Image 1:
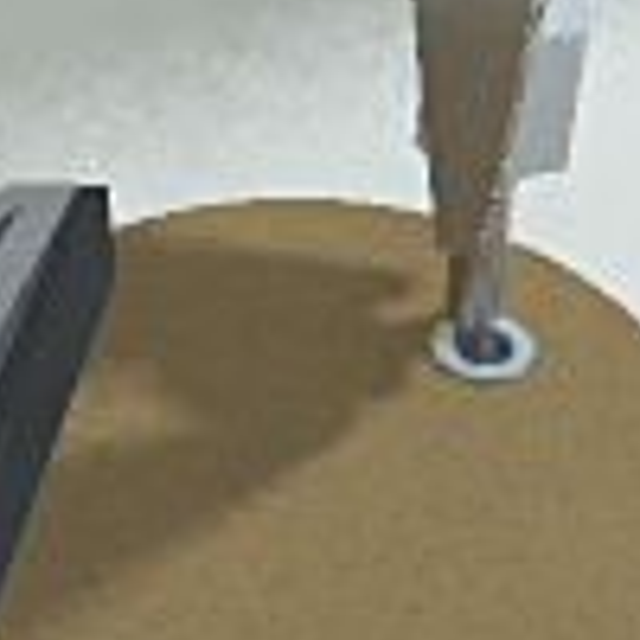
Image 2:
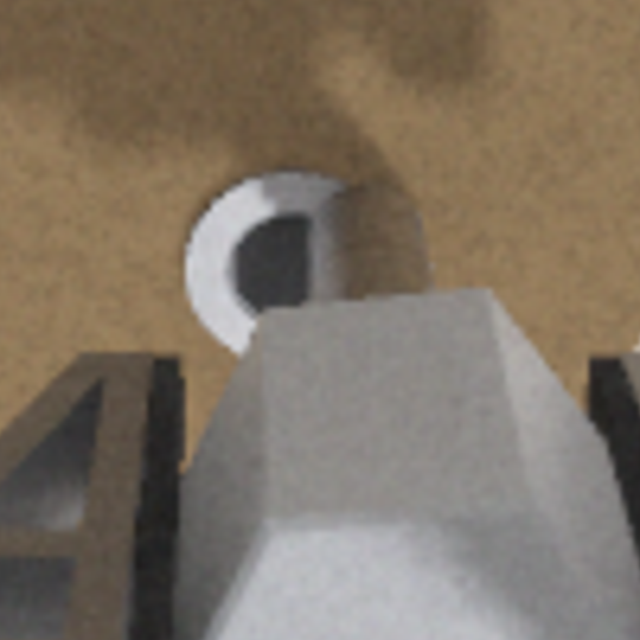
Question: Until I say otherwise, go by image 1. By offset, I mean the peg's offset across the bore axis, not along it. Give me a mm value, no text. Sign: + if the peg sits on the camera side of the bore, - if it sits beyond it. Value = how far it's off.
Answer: -5.1
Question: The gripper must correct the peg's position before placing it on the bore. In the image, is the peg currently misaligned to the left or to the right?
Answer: To the left
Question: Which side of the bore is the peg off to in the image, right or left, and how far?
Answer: Left, 2.2 mm
